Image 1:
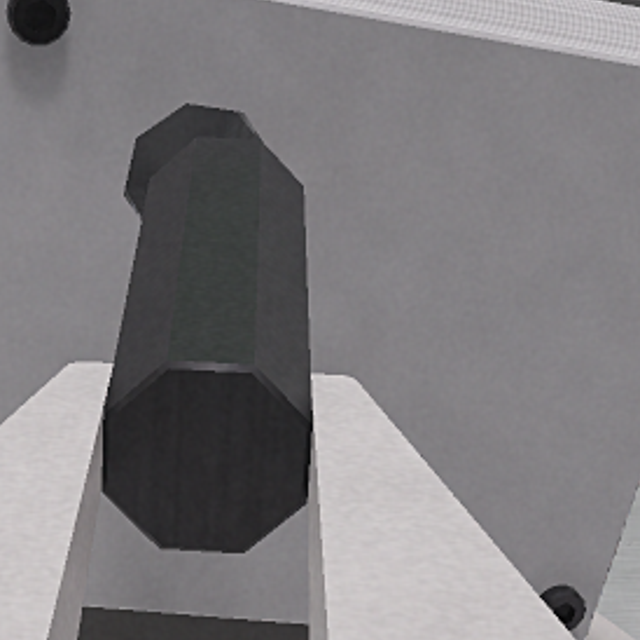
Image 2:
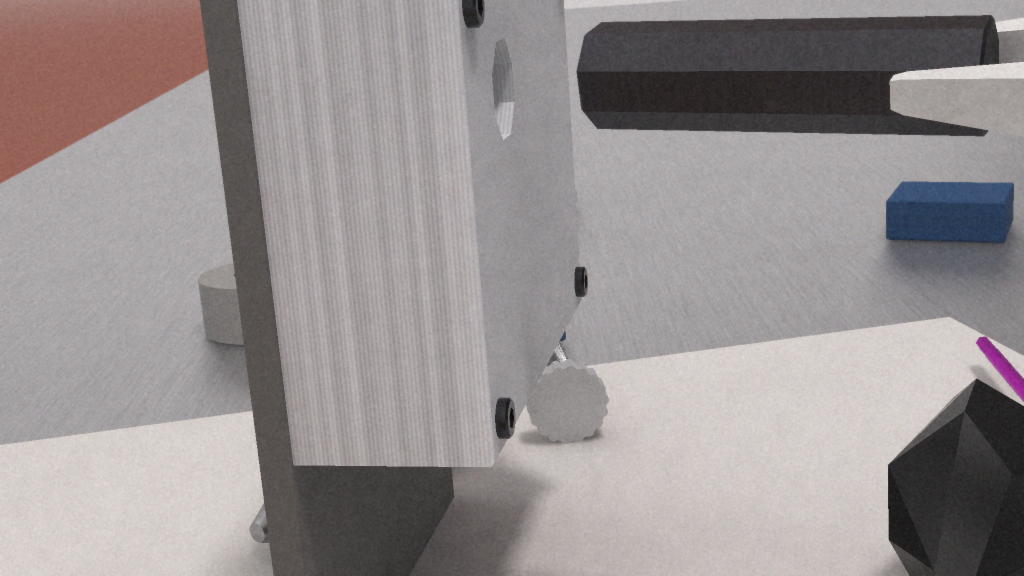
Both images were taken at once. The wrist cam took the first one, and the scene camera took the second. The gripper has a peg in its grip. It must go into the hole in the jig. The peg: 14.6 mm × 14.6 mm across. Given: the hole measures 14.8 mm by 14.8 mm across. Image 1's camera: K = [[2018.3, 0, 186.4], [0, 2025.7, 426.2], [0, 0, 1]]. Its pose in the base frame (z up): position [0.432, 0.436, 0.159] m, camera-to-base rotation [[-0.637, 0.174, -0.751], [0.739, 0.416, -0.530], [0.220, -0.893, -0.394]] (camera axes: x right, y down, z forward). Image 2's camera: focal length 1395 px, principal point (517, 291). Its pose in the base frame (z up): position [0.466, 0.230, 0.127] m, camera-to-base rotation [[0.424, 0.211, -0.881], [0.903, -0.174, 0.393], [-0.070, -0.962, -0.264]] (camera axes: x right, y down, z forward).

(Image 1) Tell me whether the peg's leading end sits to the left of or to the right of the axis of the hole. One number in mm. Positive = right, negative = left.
-1
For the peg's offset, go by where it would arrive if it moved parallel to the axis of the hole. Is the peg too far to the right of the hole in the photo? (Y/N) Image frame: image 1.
N
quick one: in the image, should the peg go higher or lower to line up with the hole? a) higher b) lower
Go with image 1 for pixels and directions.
b
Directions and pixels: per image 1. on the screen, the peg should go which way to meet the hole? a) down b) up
a
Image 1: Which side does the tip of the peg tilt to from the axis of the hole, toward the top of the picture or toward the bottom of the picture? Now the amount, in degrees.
down, 3°
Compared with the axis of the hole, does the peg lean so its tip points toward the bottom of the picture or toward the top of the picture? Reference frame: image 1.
down
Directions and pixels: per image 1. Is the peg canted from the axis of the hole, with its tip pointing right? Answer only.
yes
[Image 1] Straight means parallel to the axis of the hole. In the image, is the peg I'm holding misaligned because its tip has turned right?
Yes
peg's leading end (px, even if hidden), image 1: (225, 211)
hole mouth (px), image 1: (199, 177)
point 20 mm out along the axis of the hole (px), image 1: (247, 248)
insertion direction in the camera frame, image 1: [-0.22, -0.44, 0.87]
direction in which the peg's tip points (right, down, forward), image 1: [0.04, -0.41, 0.91]
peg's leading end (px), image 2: (596, 75)
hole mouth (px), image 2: (503, 88)
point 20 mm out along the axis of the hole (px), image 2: (634, 82)
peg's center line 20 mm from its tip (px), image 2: (725, 75)
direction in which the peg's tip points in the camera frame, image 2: [-0.89, -0.07, 0.44]
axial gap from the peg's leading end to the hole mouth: 15 mm
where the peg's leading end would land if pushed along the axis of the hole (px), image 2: (501, 80)
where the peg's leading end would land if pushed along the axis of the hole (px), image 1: (191, 161)
